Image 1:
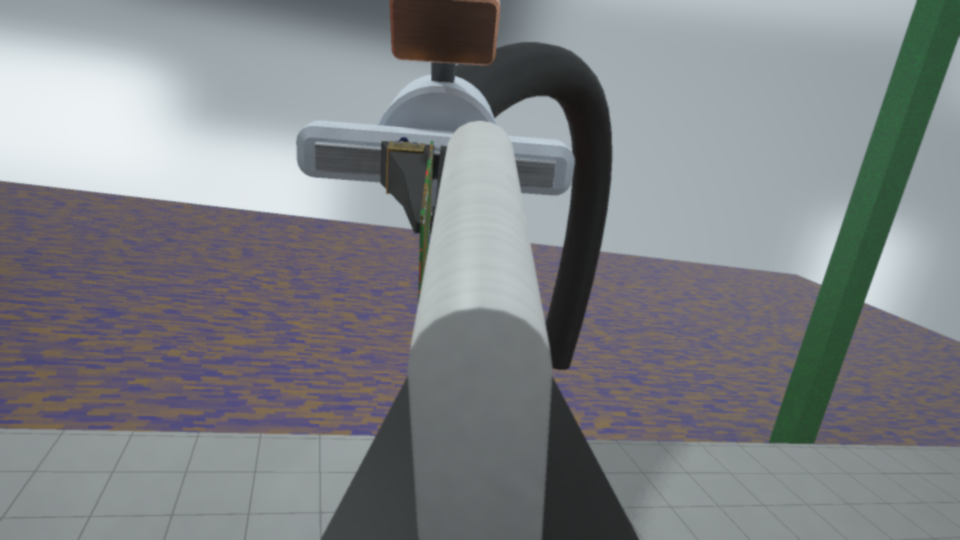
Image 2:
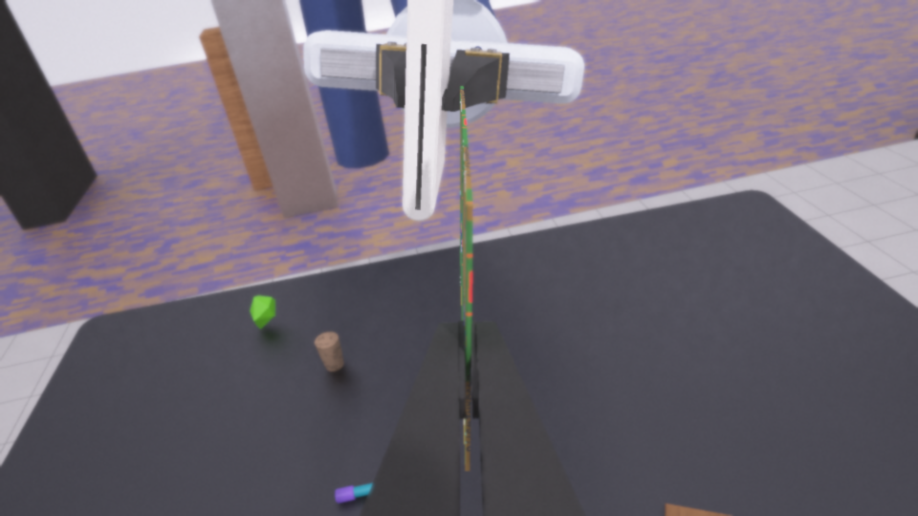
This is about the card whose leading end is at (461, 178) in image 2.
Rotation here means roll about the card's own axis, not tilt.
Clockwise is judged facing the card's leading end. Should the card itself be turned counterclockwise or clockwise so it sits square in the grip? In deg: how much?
1° clockwise
